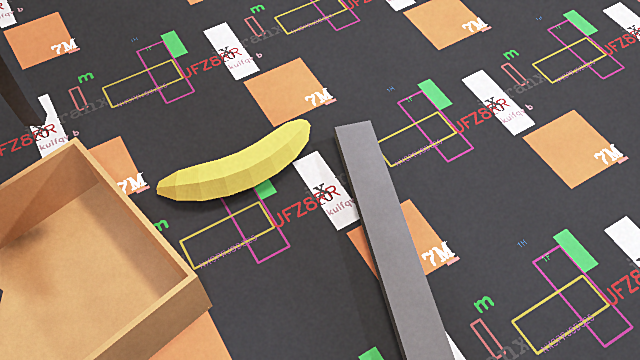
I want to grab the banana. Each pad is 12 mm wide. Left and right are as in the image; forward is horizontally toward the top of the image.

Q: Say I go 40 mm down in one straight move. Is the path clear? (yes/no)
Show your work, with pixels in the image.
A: Path of the gripper's tip: (14, 201) to (44, 232)
Height above the table: 110 mm to 70 mm
Nothing is in the way.
Answer: yes
